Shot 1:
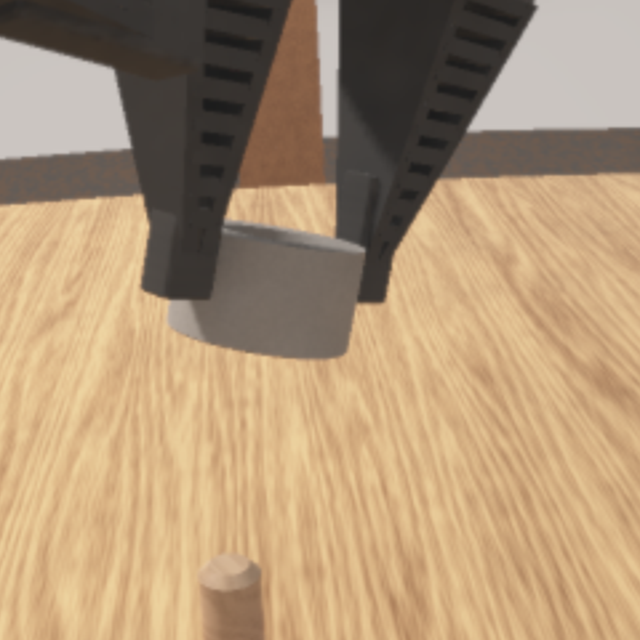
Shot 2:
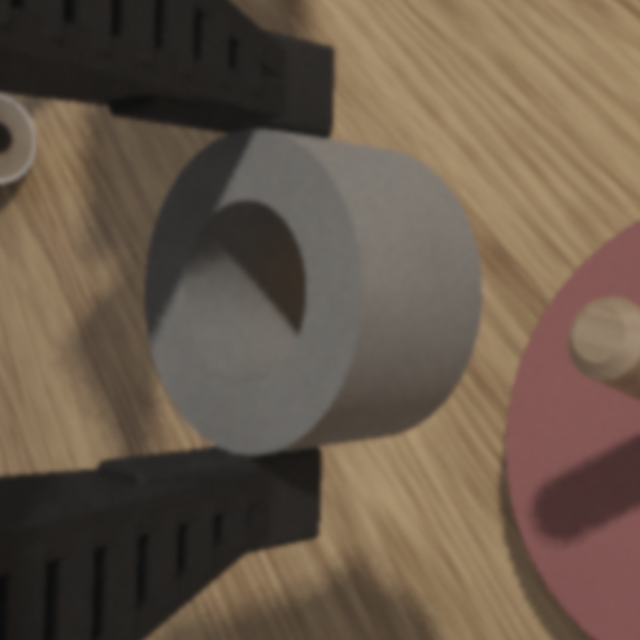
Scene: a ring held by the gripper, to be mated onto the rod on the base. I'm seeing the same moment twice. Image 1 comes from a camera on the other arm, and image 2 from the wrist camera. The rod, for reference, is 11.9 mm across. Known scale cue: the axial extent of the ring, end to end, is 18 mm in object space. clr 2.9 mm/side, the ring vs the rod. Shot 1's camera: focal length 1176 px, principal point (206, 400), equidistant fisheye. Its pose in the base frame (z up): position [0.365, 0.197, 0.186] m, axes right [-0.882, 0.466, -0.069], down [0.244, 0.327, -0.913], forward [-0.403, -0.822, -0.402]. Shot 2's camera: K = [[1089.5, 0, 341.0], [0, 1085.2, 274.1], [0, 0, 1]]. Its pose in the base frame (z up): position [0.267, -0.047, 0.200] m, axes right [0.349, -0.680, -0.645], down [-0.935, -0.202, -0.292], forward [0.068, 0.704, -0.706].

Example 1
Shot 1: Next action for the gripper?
Tilt the ring's back end 12.7° to the left and 9.4° nearer to the camera, pivoting on its leading end. Move the ring 7.5 mm to the left. Then slide it straight on.
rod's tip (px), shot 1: (228, 564)
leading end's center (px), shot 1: (257, 336)
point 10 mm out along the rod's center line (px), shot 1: (225, 517)
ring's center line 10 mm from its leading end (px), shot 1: (266, 279)
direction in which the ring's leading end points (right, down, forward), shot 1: [-0.15, 0.96, 0.25]
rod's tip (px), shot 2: (598, 334)
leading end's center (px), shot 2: (366, 292)
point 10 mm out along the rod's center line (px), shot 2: (561, 314)
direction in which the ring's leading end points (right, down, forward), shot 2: [0.69, 0.02, 0.73]
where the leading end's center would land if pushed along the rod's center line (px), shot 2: (568, 382)
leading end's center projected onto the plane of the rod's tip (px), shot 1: (268, 556)
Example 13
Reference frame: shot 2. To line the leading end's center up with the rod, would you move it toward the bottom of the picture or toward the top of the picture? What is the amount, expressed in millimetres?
up, 7.7 mm
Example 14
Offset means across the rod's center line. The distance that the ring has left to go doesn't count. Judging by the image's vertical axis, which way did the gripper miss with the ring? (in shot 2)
Down
